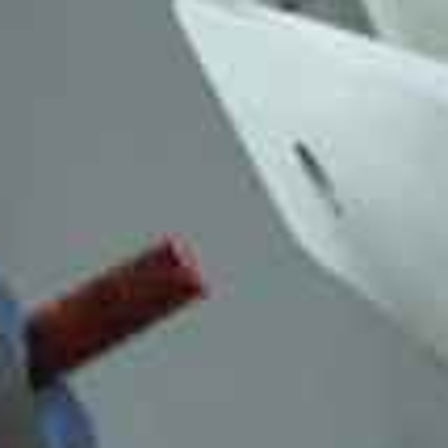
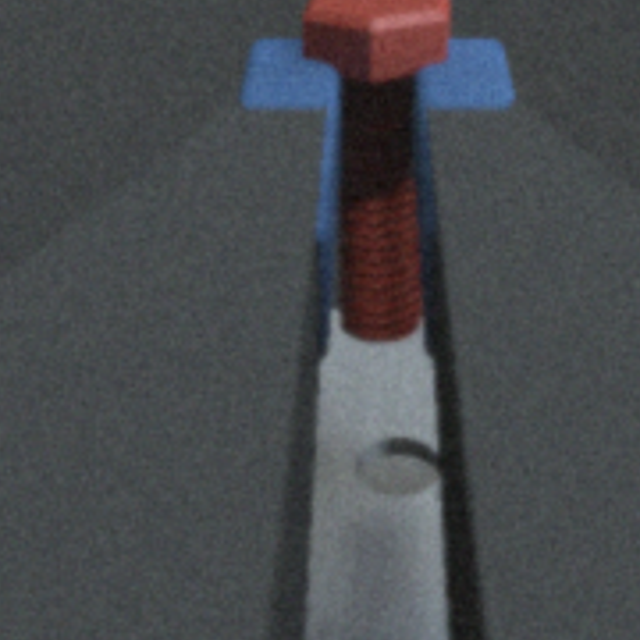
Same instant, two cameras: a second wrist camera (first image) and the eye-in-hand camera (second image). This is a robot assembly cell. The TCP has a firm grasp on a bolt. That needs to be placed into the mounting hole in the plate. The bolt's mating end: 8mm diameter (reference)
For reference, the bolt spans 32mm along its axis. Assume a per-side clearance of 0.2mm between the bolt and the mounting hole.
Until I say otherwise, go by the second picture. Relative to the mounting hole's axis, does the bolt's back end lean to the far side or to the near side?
Far side

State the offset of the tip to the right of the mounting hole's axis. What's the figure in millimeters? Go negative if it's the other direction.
-2

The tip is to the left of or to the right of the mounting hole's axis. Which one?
Left

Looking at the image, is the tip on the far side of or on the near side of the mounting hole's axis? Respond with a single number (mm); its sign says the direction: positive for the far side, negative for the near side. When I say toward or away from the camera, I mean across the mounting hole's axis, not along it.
4

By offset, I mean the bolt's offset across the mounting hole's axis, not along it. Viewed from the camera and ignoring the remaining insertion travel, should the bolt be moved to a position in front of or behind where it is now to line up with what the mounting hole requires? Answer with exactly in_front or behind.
in_front

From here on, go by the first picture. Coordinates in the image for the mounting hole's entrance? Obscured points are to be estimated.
(319, 179)

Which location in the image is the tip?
(192, 263)

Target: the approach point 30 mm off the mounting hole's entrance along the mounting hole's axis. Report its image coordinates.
(50, 348)

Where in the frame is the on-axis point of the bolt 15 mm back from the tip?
(61, 337)

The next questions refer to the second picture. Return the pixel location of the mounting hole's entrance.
(398, 466)

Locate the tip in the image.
(380, 325)

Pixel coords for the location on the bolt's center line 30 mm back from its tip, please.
(377, 19)

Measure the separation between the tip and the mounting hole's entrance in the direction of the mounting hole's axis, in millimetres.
14 mm

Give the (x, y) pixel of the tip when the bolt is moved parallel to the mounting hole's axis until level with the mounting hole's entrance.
(381, 439)

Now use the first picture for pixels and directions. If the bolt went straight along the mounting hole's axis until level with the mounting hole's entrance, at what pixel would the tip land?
(313, 187)
